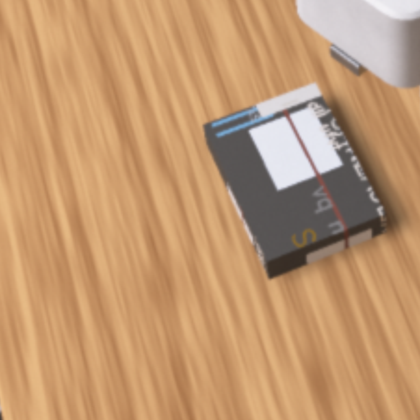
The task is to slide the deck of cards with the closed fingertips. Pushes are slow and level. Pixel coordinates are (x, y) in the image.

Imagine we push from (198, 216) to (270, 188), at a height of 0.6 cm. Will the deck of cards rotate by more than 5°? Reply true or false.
false
